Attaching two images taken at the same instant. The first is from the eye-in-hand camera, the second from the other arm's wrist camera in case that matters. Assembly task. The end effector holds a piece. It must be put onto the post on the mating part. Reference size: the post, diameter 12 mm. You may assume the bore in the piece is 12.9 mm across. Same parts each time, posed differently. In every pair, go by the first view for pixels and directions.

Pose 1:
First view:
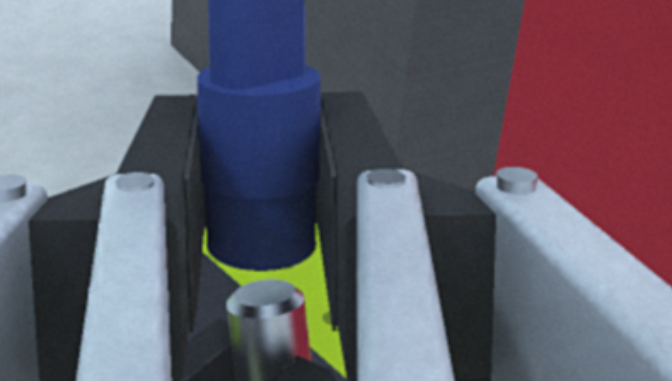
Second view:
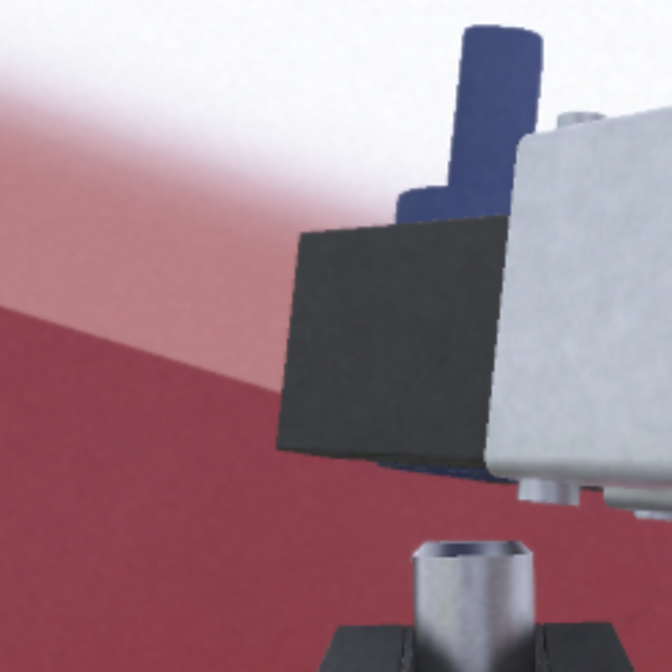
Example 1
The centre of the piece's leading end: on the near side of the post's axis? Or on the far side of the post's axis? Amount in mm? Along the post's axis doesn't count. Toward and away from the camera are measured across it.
Far side, 2 mm
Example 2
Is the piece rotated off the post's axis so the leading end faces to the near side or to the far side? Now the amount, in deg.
Far side, 4.9°

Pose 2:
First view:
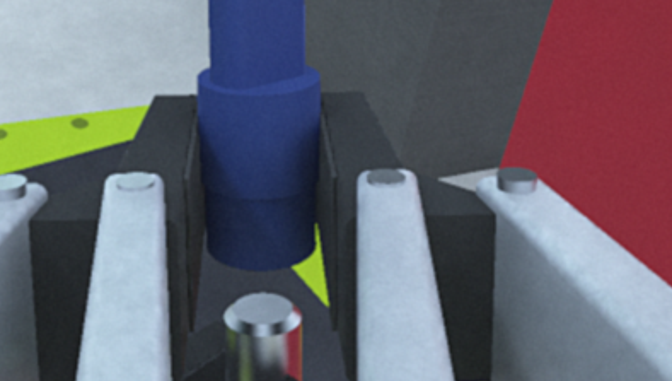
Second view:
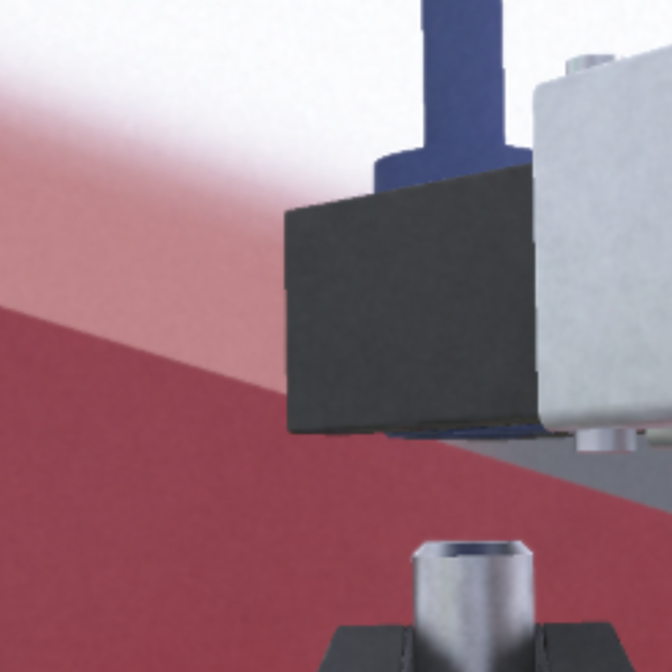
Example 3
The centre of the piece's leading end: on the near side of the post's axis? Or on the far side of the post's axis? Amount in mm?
0 mm
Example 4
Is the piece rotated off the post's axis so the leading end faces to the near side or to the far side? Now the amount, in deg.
0.0°
